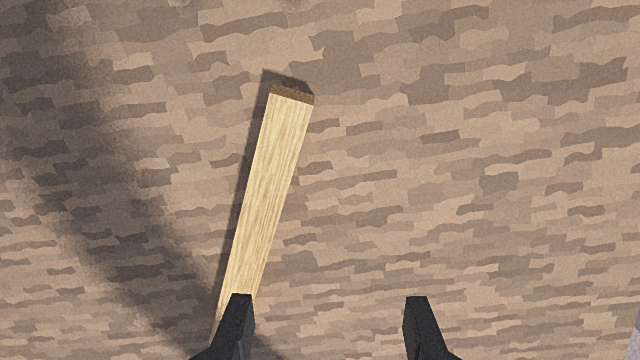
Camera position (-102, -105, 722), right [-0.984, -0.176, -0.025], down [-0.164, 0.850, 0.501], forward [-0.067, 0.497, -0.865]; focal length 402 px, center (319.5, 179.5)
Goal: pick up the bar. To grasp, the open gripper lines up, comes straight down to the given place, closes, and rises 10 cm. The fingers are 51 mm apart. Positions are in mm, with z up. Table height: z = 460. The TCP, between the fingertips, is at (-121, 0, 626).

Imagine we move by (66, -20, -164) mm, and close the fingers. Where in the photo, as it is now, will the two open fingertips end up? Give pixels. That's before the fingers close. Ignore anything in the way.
(198, 80) and (276, 80)

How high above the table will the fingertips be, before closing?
2 mm

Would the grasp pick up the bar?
No

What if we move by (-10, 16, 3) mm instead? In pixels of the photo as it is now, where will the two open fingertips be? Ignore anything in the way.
(275, 352) and (419, 355)

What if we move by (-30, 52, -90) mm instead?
(319, 260) and (403, 261)

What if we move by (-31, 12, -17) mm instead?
(334, 307) and (463, 309)

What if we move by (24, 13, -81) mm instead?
(231, 200) and (328, 201)

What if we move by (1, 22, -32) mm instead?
(258, 286) and (375, 288)

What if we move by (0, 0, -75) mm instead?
(278, 193) and (380, 194)

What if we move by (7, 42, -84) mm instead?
(258, 244) and (347, 245)

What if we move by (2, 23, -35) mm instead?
(257, 284) and (372, 285)
